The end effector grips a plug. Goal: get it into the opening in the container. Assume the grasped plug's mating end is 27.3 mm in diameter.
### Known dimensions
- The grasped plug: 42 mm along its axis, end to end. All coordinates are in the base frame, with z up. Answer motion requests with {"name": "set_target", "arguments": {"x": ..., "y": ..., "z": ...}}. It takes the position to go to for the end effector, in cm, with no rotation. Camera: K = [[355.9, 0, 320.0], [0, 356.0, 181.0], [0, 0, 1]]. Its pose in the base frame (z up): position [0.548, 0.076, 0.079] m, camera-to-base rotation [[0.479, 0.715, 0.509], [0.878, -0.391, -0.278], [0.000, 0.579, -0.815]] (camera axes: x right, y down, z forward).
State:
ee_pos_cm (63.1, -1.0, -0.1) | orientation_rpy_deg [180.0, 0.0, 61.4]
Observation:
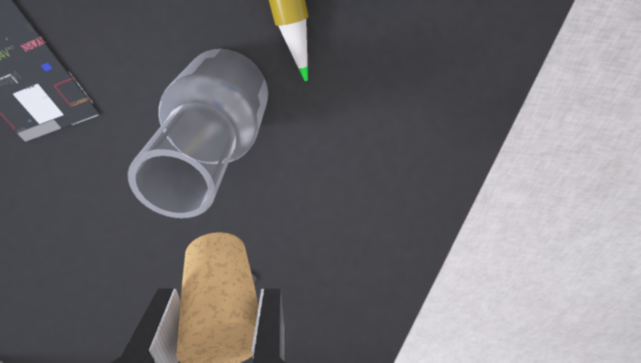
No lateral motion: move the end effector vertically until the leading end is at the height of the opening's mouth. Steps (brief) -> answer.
Now at (63.1, -1.0, -0.1)
Move by (0.0, 0.0, -0.8)
x: 63.1 + 0.0 = 63.1
y: -1.0 + 0.0 = -1.0
z: -0.1 - 0.8 = -0.9
So: {"name": "set_target", "arguments": {"x": 63.1, "y": -1.0, "z": -0.9}}

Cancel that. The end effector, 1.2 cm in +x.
{"name": "set_target", "arguments": {"x": 64.3, "y": -1.0, "z": -0.1}}
